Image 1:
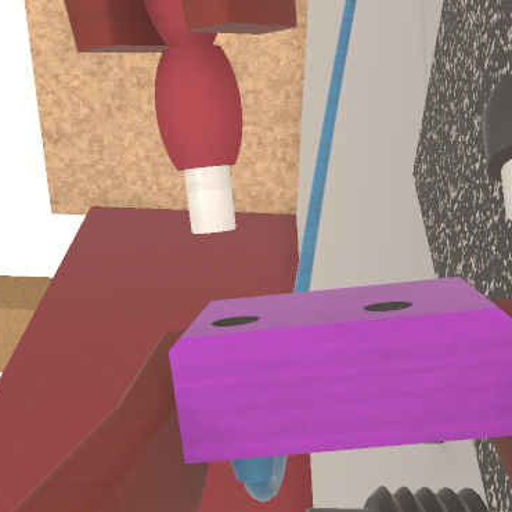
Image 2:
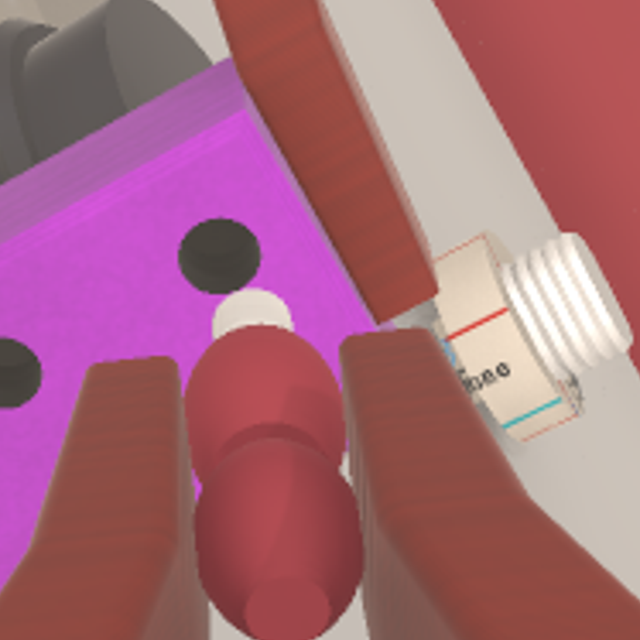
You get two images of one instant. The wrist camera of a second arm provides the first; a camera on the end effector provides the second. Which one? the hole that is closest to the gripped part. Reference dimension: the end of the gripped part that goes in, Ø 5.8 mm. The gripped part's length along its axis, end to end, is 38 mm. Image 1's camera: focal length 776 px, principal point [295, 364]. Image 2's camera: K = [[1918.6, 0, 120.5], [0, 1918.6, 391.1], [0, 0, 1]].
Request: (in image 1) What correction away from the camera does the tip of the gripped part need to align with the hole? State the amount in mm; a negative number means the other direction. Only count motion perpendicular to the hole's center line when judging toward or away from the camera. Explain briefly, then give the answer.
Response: Image 1: tip at [214, 231], hole at [235, 321]
Image 2: tip at [251, 323], hole at [219, 256]
Let g be the gap along the axis, d the offset away from image 1's camera, and s the offset to the right in image 1
s ≈ -1.3 mm
In image 1 it looks 12.0 mm out along the axis: 0.98 g + 0.18 d = 12.0
In image 2 it looks 5.1 mm out along the axis: 0.39 g + 0.78 d + 0.49 s = 5.1
Solving: g = 12.0 mm, d = 1.4 mm
So: -1.4
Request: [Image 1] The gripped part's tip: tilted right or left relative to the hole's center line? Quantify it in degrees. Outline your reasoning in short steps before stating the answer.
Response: Tip at [214, 231]
20 mm back along its center line: [194, 69]
If it were straight, that would be at [193, 69]
The difference has a component of 0.6 px right
At about 8.04 px/mm, that's 0.6 / 8.04 = 0.1 mm
Its rear end leans asin(0.1 / 20) = 0° that way
So: 0°
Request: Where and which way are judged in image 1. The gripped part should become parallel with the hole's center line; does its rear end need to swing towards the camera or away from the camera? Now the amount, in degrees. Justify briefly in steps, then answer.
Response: If it were straight, the gripped part would be seen about 86° from end-on
It's seen about 87° from end-on
Its rear end leans 87 - 86 = 1° away from the camera, so its tip points towards the camera
So: Towards, 1°
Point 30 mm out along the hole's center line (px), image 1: [205, 83]
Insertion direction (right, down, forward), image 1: [0.10, 0.97, 0.24]
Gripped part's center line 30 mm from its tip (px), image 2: [278, 538]
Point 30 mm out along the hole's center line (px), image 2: [237, 436]
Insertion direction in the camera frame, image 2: [0.01, -0.45, 0.89]
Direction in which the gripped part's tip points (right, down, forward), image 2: [0.01, -0.46, 0.89]
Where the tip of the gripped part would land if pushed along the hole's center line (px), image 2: [243, 259]
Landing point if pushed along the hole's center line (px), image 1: [225, 320]
